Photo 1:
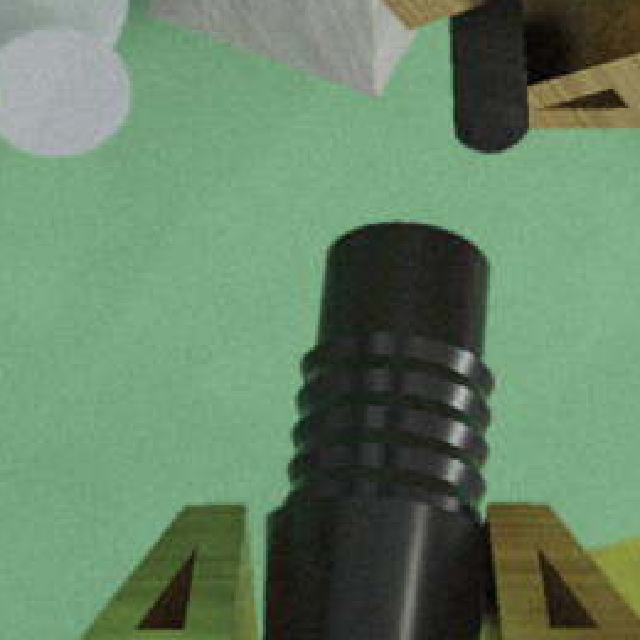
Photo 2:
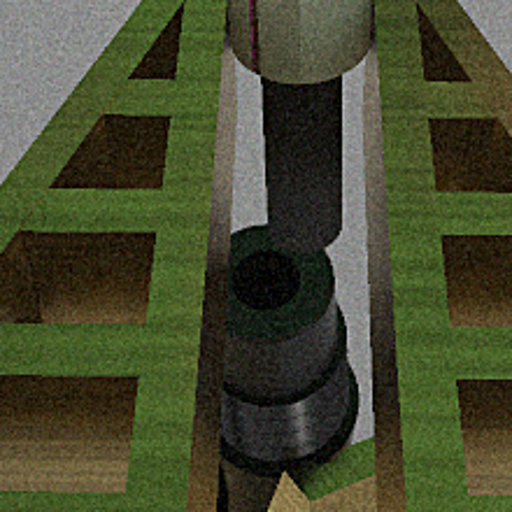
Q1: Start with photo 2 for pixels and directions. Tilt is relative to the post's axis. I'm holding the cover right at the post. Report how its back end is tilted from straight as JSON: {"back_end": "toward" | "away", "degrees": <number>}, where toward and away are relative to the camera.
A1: {"back_end": "away", "degrees": 8}
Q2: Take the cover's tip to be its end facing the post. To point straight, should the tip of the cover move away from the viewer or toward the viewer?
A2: away
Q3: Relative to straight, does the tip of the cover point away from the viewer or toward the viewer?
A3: toward
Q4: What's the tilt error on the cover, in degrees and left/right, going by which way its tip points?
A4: 2° left
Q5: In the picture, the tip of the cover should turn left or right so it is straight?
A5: right
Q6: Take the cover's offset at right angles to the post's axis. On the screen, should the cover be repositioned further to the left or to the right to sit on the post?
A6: It should be repositioned further to the right.
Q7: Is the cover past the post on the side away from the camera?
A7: Yes
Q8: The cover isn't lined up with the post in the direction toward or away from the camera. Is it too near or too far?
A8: Too far
